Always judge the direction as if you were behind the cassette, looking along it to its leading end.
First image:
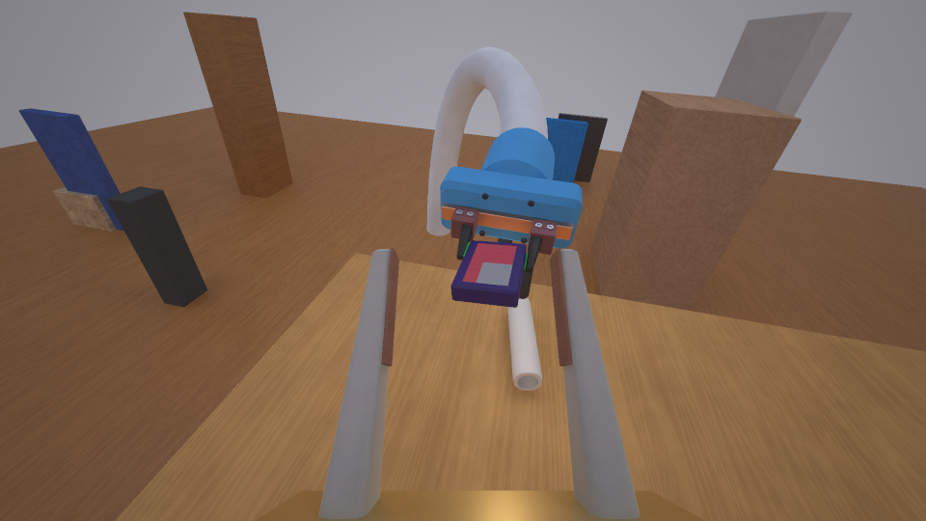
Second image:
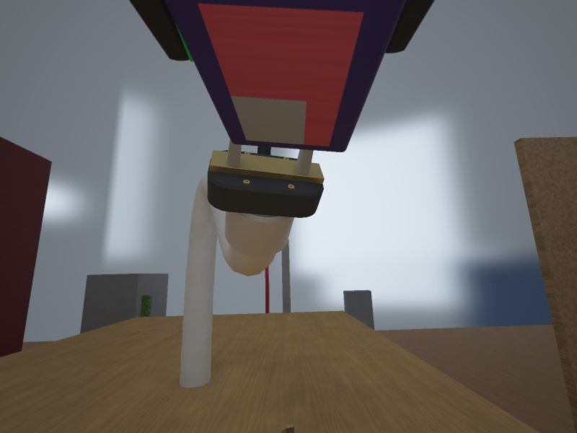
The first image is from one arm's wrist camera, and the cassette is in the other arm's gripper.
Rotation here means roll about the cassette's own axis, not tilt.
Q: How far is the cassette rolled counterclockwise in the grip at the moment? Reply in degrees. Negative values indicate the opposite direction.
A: -7

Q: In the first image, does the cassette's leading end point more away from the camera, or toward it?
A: Toward
